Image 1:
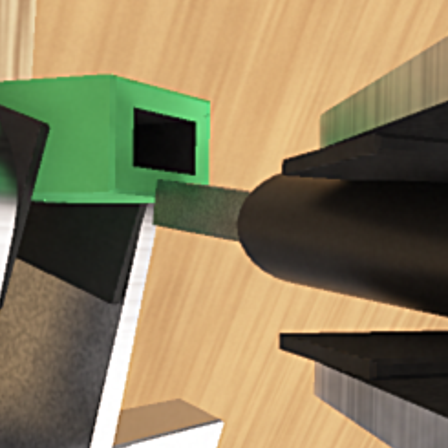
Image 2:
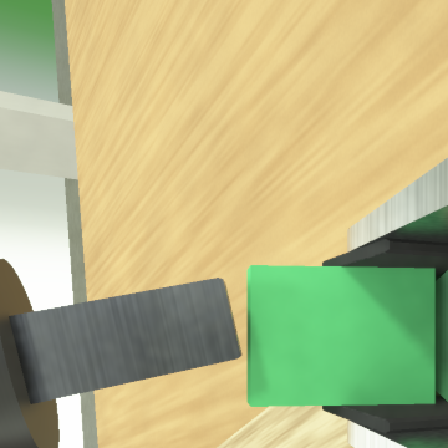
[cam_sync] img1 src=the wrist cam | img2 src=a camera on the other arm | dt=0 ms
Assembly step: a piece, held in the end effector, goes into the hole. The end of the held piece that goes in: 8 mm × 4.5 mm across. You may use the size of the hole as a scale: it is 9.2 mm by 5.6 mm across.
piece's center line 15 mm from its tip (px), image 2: (68, 351)
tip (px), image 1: (186, 204)
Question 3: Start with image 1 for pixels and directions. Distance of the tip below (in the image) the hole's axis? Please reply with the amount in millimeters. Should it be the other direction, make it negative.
6.1
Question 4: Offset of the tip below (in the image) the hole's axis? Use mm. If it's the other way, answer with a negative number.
6.1
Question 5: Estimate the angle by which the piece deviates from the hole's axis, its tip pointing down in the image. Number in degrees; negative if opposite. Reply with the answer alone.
-6
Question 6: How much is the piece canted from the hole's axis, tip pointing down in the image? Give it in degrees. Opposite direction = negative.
-6
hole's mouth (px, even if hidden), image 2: (254, 335)
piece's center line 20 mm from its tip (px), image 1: (333, 229)
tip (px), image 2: (233, 318)
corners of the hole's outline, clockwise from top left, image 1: (133, 106), (196, 121), (195, 175), (132, 166)
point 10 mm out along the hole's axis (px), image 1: (251, 140)
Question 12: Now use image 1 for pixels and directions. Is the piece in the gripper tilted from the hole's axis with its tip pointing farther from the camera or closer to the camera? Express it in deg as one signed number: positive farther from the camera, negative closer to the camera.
13
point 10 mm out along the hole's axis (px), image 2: (158, 335)
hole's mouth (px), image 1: (166, 143)
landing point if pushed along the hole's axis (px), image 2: (245, 318)
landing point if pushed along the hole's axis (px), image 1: (176, 204)
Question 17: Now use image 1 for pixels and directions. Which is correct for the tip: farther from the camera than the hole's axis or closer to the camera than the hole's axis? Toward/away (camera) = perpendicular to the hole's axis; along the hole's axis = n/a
farther
